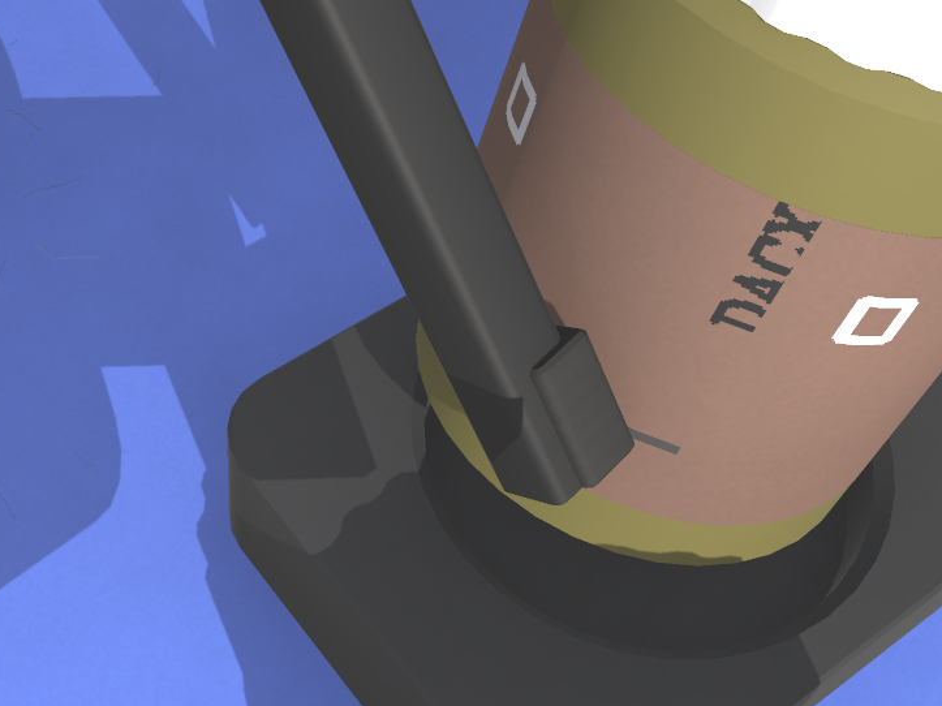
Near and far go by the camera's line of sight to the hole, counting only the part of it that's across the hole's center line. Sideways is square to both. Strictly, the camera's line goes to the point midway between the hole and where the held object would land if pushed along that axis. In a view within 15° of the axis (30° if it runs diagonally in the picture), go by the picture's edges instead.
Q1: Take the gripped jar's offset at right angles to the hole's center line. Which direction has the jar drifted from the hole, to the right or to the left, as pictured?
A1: It has drifted to the left.
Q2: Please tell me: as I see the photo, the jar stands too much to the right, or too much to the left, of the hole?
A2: Too much to the left
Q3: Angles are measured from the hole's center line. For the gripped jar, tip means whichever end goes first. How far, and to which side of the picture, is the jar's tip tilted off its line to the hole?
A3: 4° to the left
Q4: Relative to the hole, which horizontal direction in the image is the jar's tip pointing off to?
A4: Left
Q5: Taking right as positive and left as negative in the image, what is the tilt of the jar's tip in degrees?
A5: -4°
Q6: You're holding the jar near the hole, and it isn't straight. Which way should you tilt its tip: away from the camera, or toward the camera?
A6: away
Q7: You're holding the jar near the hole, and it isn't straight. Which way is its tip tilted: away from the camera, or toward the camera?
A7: toward
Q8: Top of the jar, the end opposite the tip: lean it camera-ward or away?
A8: Camera-ward
